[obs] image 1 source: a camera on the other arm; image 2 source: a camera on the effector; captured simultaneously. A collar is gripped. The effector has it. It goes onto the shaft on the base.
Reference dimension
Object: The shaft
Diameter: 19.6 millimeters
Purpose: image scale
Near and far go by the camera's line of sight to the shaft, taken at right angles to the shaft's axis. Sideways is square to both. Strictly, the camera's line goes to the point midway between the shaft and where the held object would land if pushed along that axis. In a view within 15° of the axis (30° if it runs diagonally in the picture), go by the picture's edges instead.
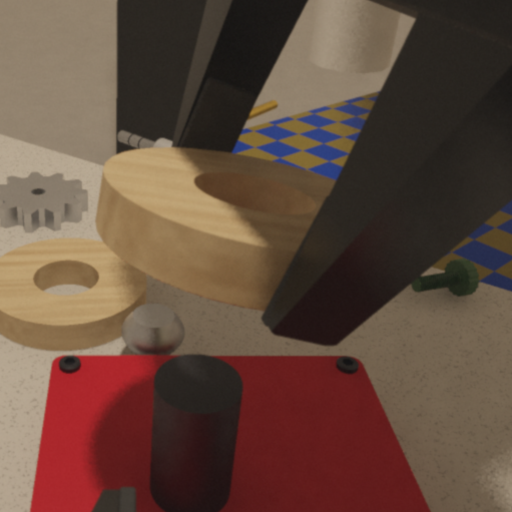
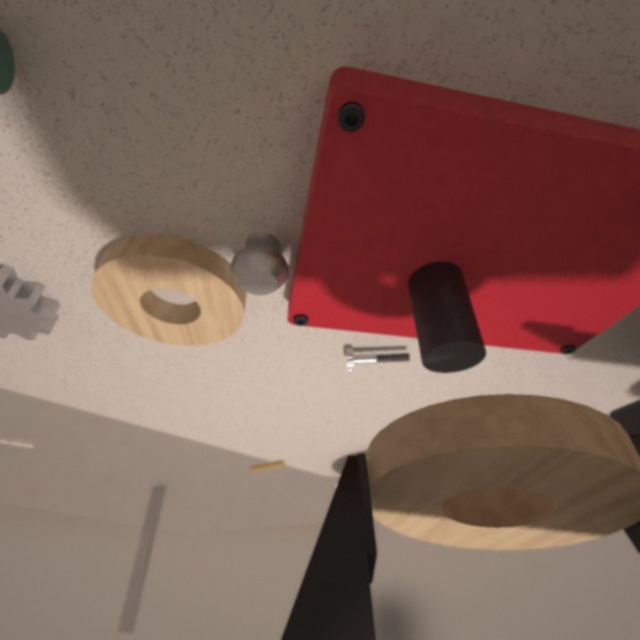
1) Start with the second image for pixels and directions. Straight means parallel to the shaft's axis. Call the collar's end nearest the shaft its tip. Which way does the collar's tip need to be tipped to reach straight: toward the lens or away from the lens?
Toward the lens, by 11°.
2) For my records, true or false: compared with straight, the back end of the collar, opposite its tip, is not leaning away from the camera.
True
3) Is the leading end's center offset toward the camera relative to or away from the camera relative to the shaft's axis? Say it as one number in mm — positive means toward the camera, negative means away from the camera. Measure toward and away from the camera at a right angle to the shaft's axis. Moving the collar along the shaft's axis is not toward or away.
6.9
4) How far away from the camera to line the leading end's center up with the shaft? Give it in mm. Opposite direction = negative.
6.9
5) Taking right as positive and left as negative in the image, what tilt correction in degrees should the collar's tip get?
-2°
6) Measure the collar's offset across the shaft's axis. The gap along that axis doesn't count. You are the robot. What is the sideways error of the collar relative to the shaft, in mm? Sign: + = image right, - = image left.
+1.8 mm
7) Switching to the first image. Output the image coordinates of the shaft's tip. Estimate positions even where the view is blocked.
(198, 382)
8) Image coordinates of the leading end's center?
(242, 243)
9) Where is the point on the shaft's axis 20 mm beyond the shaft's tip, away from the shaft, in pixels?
(204, 307)
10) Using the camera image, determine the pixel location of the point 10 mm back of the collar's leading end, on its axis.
(253, 196)
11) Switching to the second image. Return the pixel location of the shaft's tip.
(453, 358)
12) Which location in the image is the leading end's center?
(486, 462)
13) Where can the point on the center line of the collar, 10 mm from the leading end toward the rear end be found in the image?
(495, 505)
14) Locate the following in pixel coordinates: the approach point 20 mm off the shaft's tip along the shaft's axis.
(468, 419)
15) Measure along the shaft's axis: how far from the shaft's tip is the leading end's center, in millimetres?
33.7 mm
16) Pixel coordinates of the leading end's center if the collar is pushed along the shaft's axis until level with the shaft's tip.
(457, 346)
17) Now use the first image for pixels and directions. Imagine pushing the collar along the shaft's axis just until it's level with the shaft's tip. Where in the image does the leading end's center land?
(227, 375)
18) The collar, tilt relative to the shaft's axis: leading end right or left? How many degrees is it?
7° left
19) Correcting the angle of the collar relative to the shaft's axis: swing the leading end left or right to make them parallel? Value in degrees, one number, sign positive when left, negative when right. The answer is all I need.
-7
